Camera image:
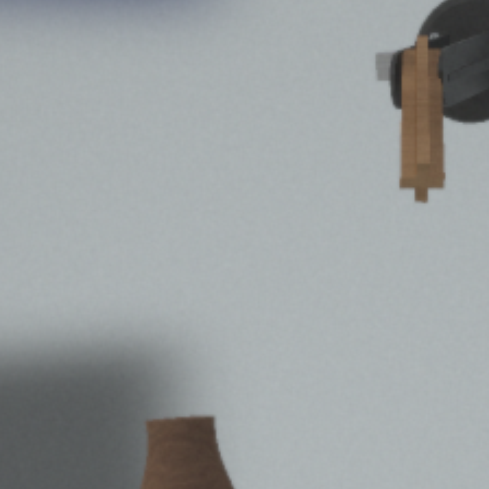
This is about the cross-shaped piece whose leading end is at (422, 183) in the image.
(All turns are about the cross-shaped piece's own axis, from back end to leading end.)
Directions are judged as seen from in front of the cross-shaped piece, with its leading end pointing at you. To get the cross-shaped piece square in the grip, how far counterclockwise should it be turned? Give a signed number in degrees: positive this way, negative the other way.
11

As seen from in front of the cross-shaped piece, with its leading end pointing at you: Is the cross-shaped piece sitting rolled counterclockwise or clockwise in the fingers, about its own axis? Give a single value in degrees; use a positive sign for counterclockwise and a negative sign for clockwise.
-11
